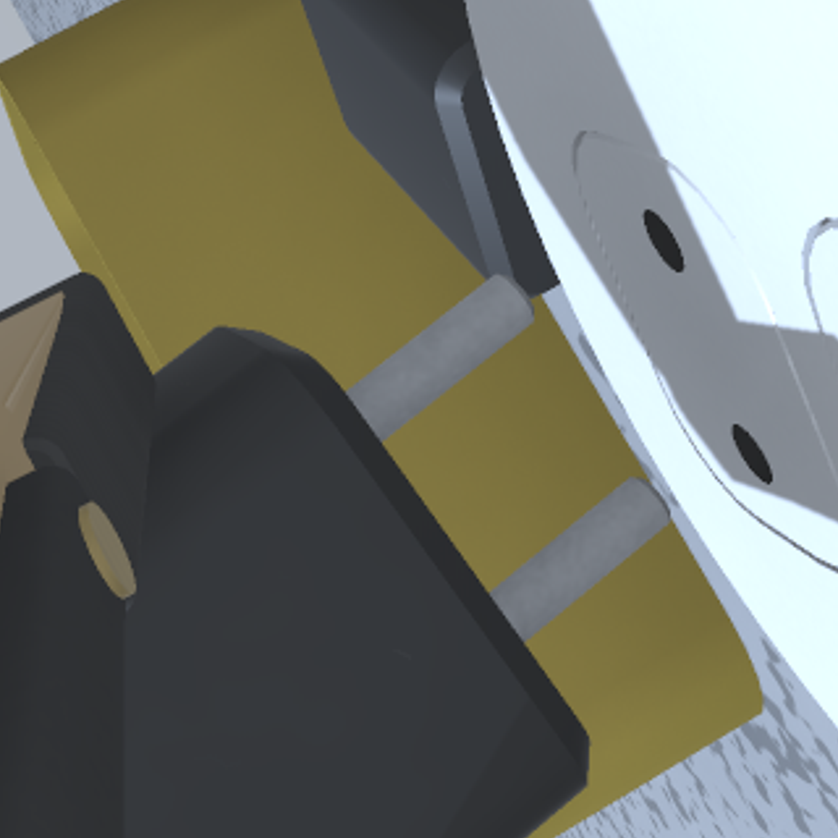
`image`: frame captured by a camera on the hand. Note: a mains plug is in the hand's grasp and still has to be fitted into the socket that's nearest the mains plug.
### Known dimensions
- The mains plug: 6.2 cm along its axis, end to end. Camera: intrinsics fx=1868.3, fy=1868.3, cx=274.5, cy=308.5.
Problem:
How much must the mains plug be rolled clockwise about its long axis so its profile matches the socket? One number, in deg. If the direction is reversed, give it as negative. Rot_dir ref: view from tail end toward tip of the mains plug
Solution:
+5.9
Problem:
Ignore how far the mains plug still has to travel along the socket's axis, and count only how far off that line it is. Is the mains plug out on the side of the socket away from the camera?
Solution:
No
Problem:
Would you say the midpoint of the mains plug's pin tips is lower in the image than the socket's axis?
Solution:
No
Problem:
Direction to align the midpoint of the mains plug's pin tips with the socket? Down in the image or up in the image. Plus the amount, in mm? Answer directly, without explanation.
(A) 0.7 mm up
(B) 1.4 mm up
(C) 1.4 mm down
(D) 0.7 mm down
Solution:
C
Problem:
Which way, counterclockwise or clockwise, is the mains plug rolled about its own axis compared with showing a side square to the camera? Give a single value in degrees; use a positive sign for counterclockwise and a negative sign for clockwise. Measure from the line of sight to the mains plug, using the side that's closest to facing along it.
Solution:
-22.6
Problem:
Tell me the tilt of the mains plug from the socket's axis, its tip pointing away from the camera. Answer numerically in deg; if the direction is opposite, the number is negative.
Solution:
+0.7
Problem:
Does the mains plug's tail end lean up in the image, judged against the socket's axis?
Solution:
No
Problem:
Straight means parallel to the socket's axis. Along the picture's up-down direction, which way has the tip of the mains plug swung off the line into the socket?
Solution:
Upward
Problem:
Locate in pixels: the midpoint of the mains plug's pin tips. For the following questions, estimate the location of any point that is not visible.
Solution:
(588, 396)
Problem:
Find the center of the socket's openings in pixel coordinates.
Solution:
(708, 349)
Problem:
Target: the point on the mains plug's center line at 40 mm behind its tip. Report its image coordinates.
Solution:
(155, 745)
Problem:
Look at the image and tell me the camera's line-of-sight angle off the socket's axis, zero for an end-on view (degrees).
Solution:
72.6°
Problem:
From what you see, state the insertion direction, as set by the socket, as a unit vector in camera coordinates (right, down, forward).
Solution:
[0.87, -0.48, 0.12]
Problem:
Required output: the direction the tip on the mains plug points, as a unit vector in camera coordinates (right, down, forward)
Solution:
[0.78, -0.60, 0.15]
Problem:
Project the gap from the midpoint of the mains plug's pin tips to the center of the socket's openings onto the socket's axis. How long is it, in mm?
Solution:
10.3 mm
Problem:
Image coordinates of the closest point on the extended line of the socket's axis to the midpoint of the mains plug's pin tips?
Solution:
(592, 416)
